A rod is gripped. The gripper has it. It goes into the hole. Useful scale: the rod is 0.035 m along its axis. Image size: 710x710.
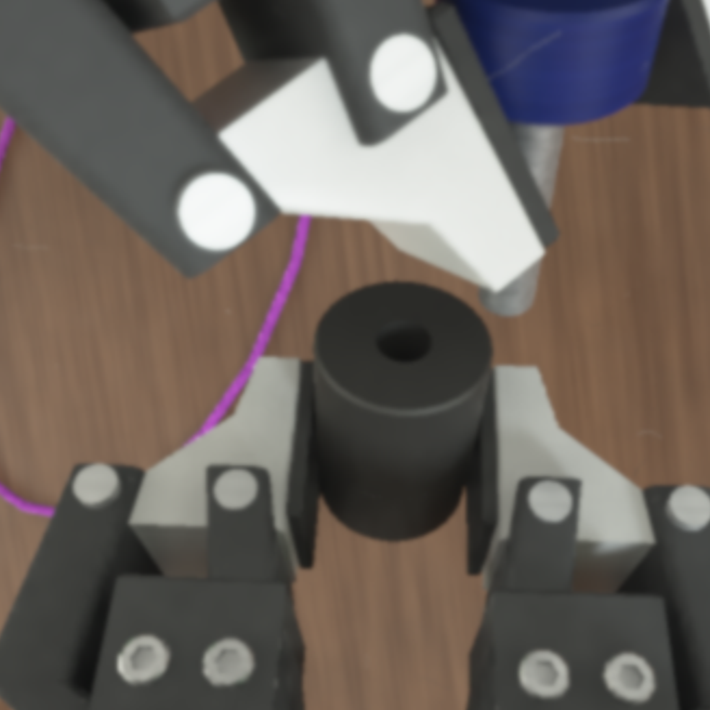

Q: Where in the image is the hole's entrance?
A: (403, 341)
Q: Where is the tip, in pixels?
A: (504, 302)
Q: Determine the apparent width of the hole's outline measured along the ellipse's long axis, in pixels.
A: 56
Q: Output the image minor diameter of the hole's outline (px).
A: 42
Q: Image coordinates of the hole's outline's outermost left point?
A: (376, 336)
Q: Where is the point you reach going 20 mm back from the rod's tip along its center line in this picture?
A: (528, 138)
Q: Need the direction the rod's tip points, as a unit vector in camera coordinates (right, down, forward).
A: [0.00, 0.65, 0.76]
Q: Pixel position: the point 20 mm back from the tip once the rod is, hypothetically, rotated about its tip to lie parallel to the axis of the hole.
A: (540, 141)
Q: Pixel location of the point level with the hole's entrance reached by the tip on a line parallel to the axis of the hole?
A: (498, 329)
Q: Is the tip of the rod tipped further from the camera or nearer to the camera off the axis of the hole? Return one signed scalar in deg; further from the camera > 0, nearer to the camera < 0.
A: -1
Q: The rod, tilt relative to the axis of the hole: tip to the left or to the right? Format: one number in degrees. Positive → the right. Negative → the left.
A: 3
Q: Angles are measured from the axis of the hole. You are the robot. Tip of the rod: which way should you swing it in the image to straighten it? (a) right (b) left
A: b
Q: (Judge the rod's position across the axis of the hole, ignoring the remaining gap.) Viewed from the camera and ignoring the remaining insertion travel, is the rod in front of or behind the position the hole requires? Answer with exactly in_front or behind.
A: behind
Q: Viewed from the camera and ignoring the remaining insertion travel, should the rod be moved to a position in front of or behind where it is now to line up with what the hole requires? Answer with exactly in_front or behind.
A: in_front
